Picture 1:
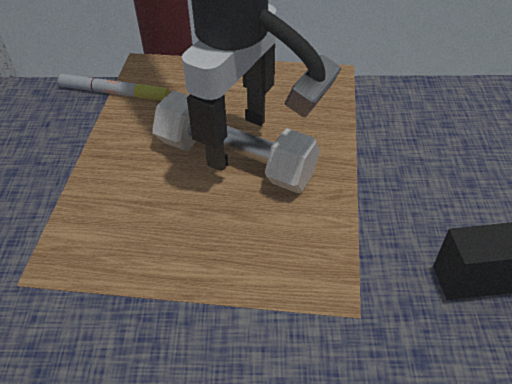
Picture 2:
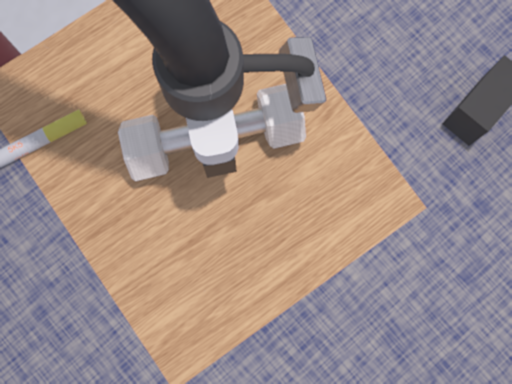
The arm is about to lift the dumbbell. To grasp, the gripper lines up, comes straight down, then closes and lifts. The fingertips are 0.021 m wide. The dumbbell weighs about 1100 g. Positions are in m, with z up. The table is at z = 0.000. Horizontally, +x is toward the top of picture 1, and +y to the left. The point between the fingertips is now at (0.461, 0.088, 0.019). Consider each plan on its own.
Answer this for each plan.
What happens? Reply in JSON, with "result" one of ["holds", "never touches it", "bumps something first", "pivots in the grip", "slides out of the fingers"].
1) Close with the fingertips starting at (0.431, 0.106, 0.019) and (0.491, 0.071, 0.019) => {"result": "holds"}
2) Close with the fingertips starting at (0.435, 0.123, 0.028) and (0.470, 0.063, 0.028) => {"result": "slides out of the fingers"}
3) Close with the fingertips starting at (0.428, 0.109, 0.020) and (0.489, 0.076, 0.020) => {"result": "holds"}
